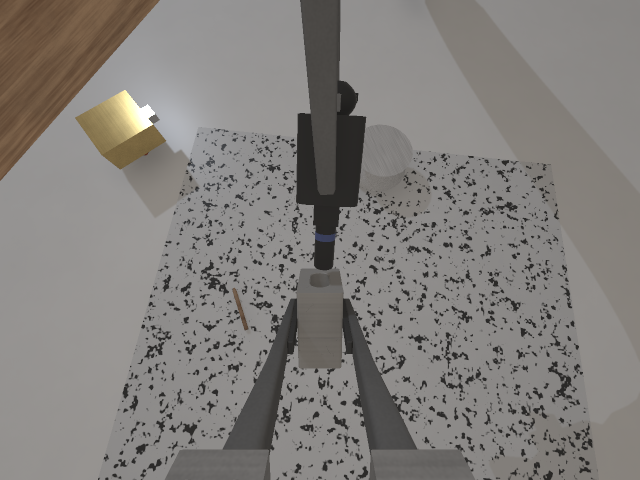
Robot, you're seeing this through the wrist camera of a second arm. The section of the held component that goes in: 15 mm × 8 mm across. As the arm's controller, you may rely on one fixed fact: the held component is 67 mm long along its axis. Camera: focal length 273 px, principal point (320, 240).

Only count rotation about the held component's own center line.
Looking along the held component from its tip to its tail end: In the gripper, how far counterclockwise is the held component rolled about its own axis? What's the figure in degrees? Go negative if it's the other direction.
-1
